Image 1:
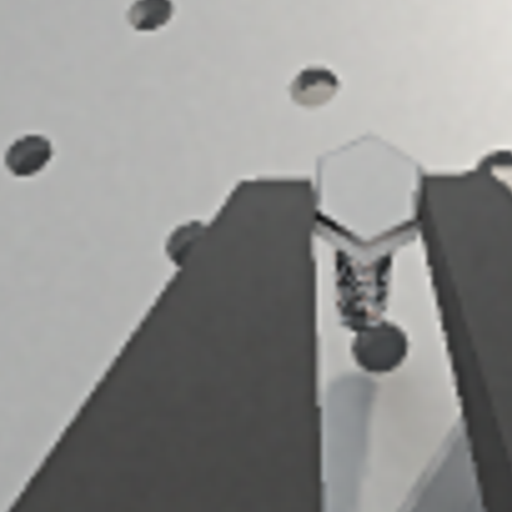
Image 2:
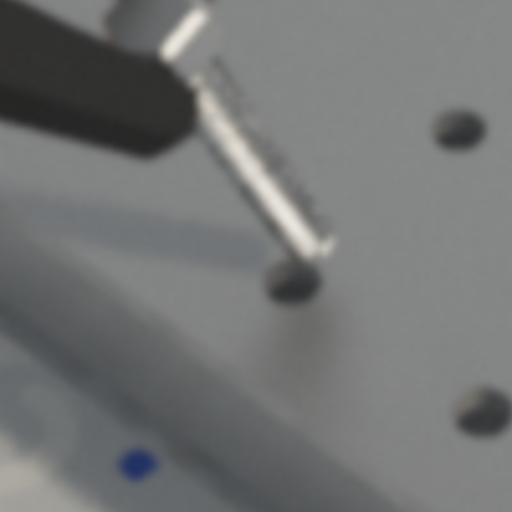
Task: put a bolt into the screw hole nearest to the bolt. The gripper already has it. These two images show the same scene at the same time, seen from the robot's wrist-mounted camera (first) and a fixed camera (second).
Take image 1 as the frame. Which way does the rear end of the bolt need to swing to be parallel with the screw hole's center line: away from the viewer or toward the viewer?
away

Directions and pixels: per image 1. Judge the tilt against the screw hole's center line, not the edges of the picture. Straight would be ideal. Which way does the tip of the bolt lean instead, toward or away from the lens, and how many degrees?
Away from the lens, 17°
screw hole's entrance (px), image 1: (380, 347)
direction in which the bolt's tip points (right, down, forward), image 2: [0.31, 0.53, 0.79]

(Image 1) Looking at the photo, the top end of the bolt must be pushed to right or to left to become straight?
left

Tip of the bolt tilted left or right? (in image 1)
Left
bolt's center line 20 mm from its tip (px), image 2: (242, 145)
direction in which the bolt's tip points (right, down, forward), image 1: [0.04, 0.37, 0.93]
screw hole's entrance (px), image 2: (292, 281)
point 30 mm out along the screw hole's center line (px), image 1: (332, 210)
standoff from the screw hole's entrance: 5.9 mm
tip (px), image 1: (360, 308)
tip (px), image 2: (308, 240)
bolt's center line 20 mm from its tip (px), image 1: (363, 261)

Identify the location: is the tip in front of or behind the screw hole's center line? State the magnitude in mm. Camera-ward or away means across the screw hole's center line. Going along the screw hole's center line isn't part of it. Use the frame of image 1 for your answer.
2.3 mm behind

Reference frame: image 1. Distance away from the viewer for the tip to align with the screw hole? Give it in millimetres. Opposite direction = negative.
-2.3
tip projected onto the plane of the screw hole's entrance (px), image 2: (311, 273)
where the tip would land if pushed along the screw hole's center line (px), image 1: (368, 332)
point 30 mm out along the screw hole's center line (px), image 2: (273, 97)
